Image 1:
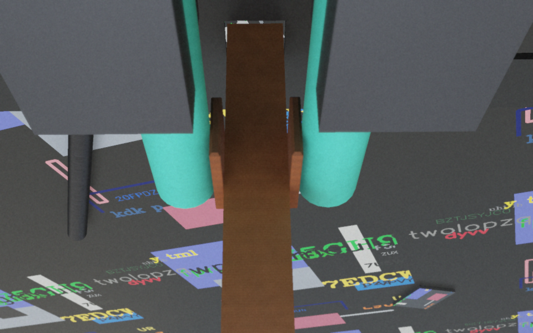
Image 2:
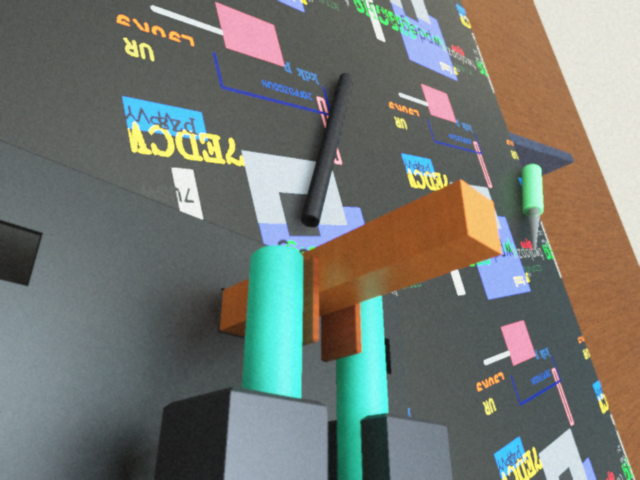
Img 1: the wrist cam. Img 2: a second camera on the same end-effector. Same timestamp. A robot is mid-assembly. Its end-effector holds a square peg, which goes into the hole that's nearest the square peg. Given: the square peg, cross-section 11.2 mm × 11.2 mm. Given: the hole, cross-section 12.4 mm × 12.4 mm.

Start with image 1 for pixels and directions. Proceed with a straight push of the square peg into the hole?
Yes. It's lined up and straight, so slide it straight in.
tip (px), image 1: (255, 42)
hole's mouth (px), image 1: (255, 41)
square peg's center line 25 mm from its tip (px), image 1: (256, 143)
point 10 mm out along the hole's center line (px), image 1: (255, 79)
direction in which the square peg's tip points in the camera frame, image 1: [-0.01, -0.86, 0.51]
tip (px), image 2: (238, 314)
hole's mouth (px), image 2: (238, 314)
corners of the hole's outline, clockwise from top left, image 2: (221, 287), (258, 298), (255, 341), (217, 332)
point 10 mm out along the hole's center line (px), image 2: (261, 305)
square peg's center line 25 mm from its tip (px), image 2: (300, 290)
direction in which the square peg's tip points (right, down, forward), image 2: [-0.69, 0.33, 0.65]
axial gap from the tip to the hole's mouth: 0 mm
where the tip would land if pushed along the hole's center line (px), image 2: (238, 314)
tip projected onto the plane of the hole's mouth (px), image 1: (255, 41)
